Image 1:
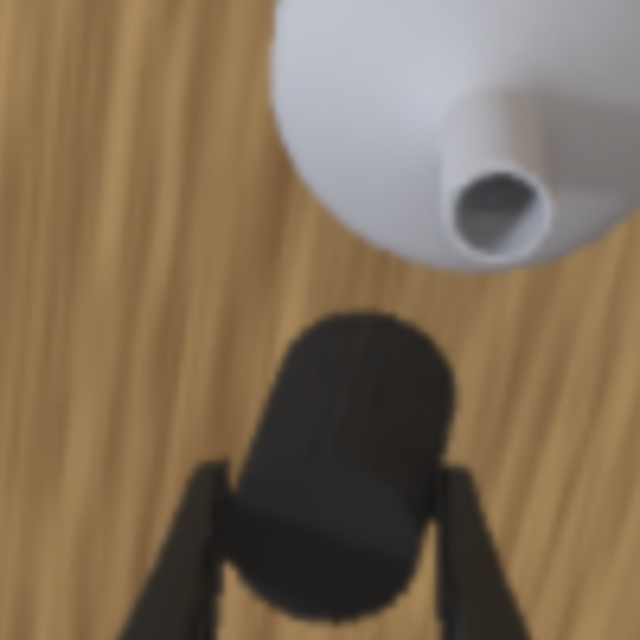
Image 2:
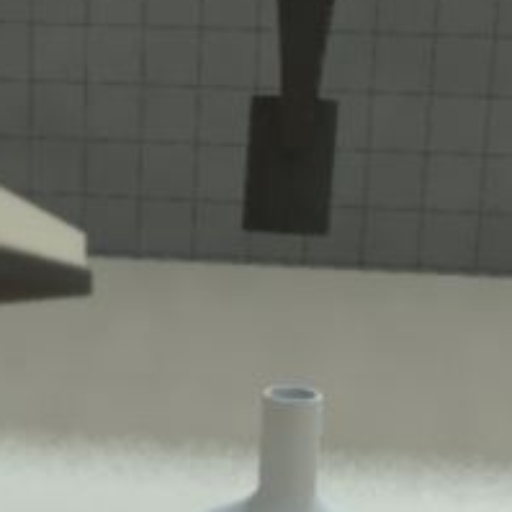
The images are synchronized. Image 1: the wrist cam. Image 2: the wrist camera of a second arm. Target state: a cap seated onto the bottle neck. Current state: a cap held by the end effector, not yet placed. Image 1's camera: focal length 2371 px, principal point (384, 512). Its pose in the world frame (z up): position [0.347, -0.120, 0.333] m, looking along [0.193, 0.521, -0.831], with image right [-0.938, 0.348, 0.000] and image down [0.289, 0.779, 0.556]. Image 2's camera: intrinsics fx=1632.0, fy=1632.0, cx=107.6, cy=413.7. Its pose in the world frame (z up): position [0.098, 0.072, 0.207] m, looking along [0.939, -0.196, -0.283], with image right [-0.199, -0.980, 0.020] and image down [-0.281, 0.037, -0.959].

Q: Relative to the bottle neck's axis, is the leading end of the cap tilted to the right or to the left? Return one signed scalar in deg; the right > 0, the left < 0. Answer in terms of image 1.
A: +8
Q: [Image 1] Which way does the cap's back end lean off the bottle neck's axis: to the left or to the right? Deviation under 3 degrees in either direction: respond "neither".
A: left
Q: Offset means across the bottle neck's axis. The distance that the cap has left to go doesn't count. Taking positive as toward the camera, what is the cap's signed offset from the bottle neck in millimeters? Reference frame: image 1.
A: -3 mm
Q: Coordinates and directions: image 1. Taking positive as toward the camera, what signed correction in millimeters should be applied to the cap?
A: +3 mm
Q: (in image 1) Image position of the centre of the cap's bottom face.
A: (367, 390)
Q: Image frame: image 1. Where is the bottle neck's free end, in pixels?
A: (498, 214)
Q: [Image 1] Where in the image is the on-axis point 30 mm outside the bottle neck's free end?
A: (512, 372)
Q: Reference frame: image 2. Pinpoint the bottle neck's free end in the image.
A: (292, 393)
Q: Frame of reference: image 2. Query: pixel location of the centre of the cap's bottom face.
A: (284, 232)
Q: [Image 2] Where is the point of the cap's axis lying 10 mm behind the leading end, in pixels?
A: (288, 178)
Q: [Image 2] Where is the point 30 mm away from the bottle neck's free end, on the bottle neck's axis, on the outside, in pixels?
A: (301, 231)
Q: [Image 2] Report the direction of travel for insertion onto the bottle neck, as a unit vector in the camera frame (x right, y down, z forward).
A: [-0.02, 0.96, 0.28]
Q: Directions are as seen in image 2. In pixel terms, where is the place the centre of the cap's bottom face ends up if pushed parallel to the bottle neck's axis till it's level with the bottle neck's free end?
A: (277, 375)
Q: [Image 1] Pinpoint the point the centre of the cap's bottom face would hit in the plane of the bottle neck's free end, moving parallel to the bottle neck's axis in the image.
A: (369, 245)
